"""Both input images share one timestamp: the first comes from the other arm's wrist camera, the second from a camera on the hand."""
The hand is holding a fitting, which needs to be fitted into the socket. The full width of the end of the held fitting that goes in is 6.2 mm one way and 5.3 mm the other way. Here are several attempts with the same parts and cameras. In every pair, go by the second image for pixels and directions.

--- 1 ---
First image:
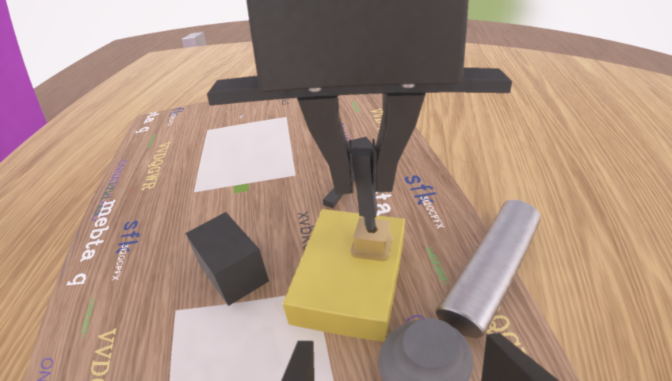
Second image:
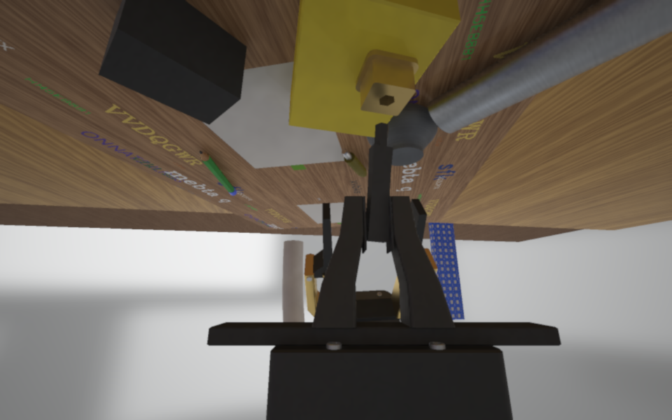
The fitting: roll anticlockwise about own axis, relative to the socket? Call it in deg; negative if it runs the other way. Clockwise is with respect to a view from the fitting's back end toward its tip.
-1

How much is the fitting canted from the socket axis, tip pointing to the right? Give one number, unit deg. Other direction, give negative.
6

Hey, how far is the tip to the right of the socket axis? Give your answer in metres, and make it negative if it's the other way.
-0.0026

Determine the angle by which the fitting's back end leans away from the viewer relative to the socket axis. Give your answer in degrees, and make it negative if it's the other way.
5
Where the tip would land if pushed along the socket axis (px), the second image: (381, 109)
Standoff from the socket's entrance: 0.0081 m

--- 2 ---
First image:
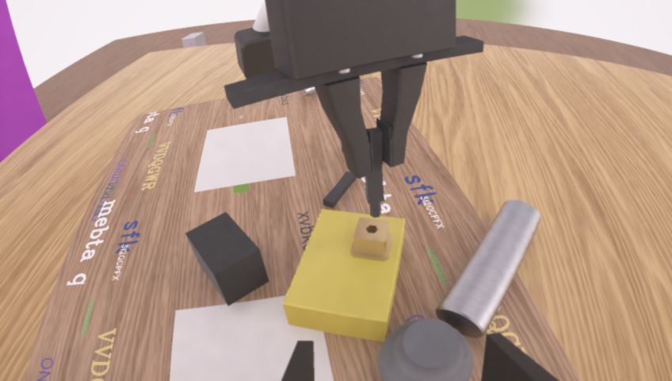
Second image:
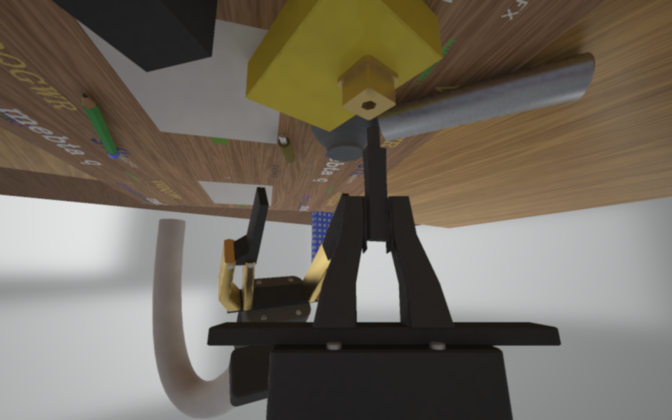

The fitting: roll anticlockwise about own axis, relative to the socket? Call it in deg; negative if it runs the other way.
24

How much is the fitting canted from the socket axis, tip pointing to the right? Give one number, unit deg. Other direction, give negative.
0

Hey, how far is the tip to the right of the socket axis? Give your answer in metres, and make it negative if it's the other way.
0.0015

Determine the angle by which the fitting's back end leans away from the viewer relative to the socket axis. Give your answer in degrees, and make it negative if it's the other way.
-4
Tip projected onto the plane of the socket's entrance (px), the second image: (372, 107)
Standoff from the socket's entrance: 0.0109 m

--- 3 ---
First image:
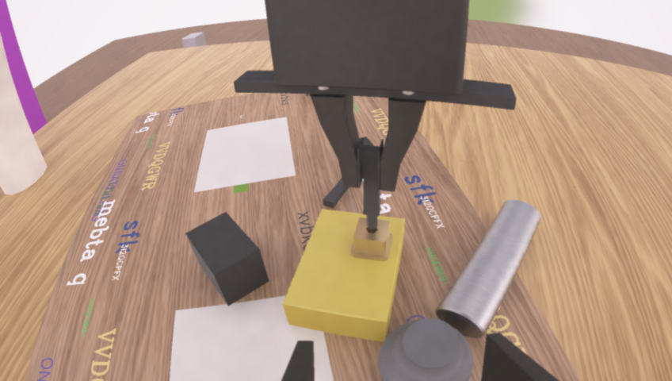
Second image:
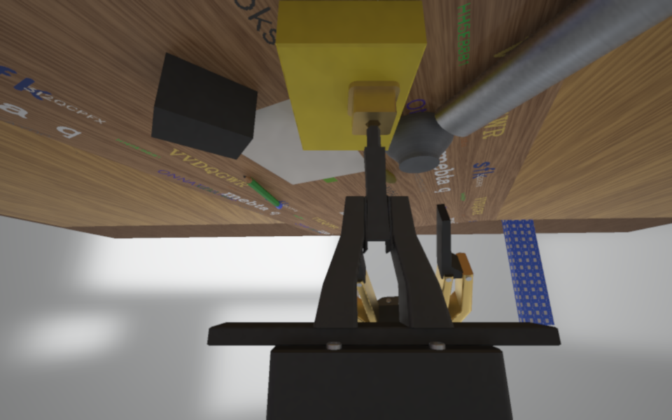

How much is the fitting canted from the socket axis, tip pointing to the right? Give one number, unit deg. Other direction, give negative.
0

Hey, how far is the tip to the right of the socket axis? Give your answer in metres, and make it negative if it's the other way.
0.0000

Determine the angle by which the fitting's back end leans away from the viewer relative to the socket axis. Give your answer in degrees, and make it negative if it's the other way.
0
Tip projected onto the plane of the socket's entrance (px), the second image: (373, 124)
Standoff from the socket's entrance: 0.0024 m
